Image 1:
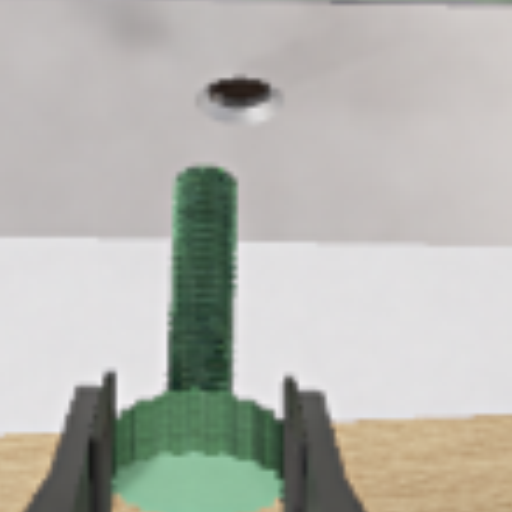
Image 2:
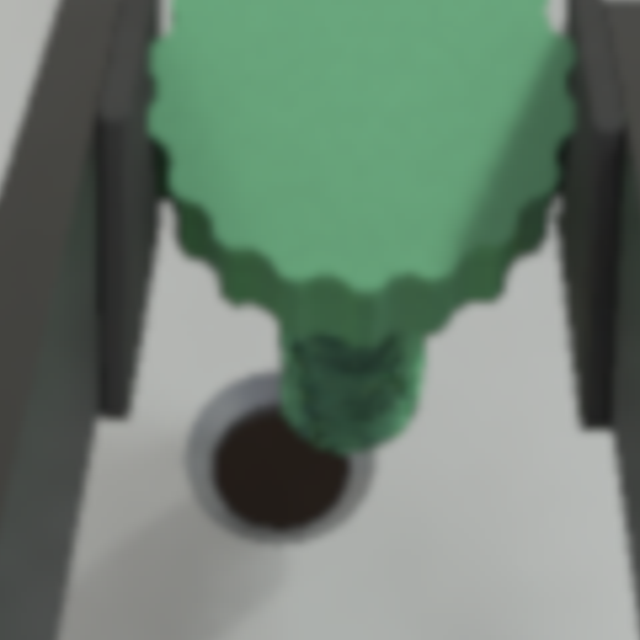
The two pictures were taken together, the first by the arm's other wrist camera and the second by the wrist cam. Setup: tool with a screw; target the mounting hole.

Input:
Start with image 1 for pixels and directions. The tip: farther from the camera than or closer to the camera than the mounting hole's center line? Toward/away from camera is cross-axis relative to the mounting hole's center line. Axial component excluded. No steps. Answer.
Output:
Closer
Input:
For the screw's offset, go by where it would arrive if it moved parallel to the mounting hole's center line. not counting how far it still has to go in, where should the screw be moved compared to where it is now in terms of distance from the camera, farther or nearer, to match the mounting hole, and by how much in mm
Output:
farther, 2 mm
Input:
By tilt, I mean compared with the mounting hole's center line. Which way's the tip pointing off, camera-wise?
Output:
Away from the camera.
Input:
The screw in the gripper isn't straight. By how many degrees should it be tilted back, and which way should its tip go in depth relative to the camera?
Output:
7.0°, tip toward the camera
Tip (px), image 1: (205, 182)
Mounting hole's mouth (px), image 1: (239, 101)
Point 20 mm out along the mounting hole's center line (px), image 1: (237, 246)
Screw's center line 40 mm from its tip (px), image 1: (197, 486)
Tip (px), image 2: (351, 387)
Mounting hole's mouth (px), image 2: (280, 456)
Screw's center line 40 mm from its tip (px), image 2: (361, 88)
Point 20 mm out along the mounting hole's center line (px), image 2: (277, 295)
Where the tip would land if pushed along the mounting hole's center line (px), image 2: (349, 481)
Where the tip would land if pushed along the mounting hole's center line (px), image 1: (207, 94)
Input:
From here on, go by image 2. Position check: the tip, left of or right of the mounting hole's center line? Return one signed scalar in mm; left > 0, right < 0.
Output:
-4
